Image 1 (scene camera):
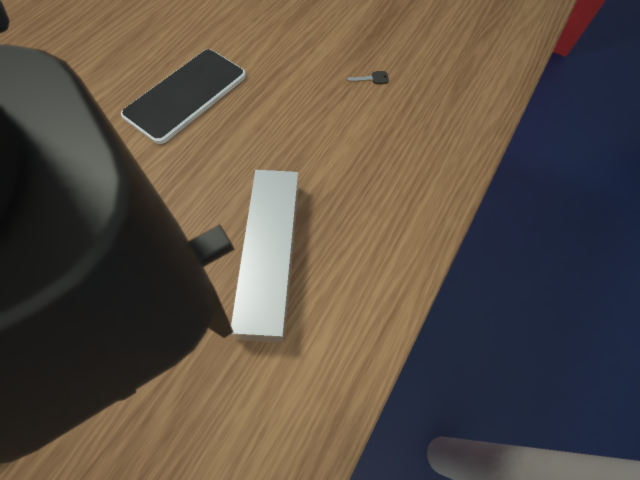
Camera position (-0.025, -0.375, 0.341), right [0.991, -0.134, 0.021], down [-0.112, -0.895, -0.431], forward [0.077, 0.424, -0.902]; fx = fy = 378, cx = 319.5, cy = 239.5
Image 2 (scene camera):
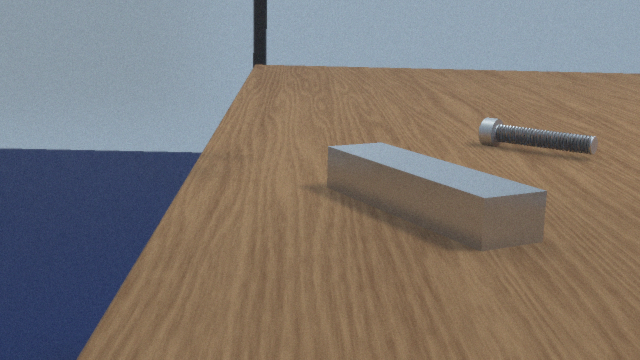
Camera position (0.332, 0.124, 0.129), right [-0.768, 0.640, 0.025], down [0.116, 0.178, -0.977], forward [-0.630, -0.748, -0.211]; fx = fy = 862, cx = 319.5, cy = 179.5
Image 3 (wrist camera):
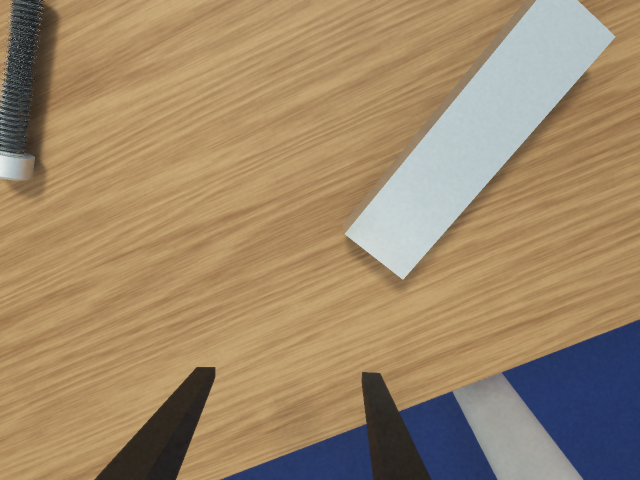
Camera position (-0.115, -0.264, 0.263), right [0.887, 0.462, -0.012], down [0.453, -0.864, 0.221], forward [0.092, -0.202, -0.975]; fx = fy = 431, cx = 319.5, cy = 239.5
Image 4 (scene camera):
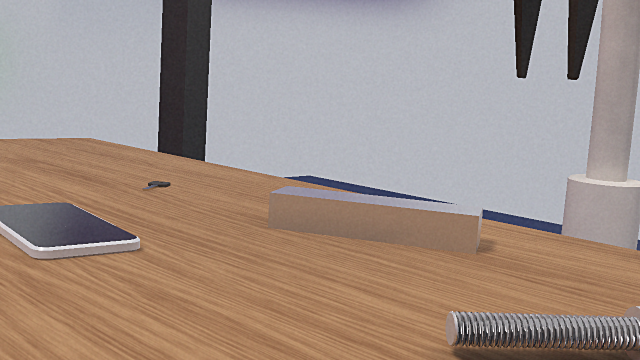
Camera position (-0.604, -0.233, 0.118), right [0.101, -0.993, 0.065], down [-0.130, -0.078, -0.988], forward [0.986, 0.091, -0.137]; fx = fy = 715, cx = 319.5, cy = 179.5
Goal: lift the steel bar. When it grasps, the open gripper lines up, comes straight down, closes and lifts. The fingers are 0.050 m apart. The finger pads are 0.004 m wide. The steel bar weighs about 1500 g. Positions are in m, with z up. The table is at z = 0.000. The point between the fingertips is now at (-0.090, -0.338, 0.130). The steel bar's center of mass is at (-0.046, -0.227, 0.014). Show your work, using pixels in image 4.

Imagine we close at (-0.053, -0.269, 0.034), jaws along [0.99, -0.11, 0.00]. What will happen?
Open fingertips: (428, 203) and (432, 193)
Their height above the table: 0.034 m
Way in: clear.
Between the pads: nothing. They close 0.005 m short of it.
Answer: The fingers miss it, and close on air.
